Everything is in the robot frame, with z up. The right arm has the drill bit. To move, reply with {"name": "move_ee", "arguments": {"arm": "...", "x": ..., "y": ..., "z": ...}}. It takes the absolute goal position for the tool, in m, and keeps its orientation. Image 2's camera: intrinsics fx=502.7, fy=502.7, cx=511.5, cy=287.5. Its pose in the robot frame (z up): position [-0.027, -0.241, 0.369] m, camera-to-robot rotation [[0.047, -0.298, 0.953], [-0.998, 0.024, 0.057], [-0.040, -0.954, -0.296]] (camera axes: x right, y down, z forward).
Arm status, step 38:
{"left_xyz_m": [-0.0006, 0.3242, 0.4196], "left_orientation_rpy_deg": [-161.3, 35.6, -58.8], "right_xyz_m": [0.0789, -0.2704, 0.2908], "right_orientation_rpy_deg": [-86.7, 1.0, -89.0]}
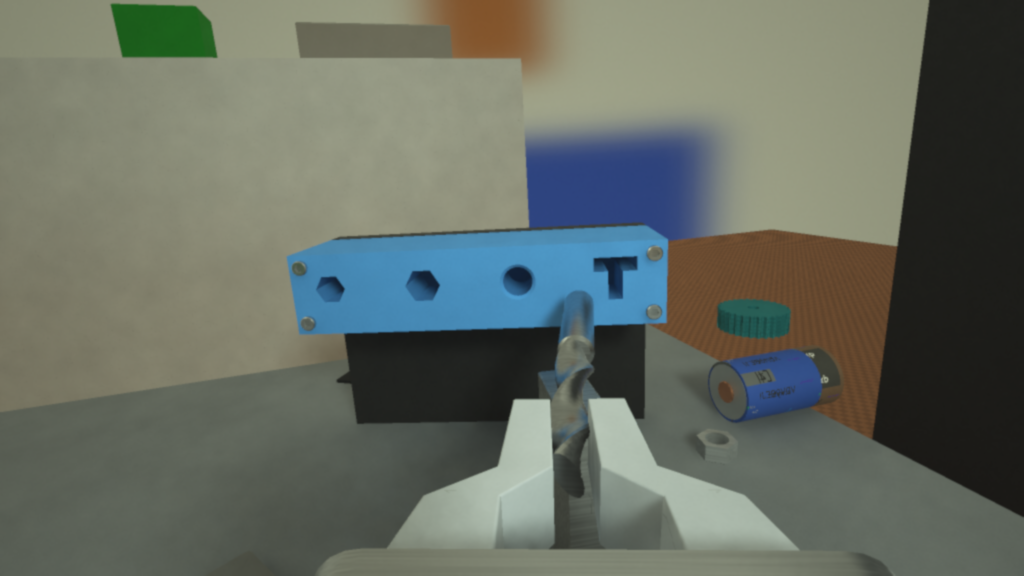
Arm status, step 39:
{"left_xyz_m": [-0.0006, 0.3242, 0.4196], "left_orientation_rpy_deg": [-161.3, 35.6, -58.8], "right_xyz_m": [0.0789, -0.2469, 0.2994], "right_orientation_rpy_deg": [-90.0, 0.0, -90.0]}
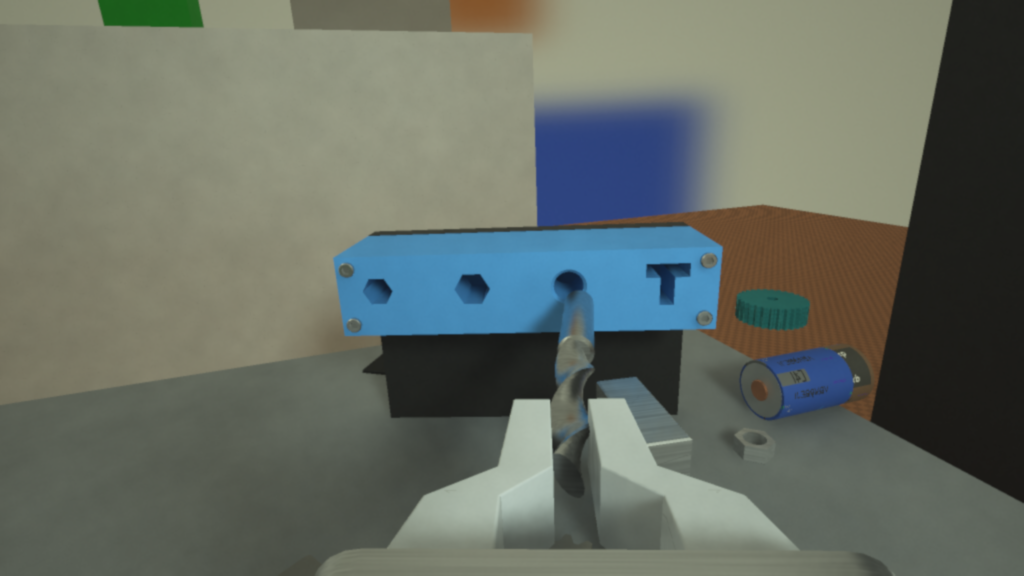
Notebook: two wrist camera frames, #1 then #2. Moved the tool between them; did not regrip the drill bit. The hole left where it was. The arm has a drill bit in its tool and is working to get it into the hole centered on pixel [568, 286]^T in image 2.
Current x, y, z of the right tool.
[0.0789, -0.2469, 0.2994]
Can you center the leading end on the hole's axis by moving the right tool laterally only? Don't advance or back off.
{"name": "move_ee", "arguments": {"arm": "right", "x": 0.0789, "y": -0.2433, "z": 0.3036}}
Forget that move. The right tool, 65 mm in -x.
{"name": "move_ee", "arguments": {"arm": "right", "x": 0.0139, "y": -0.2469, "z": 0.2994}}
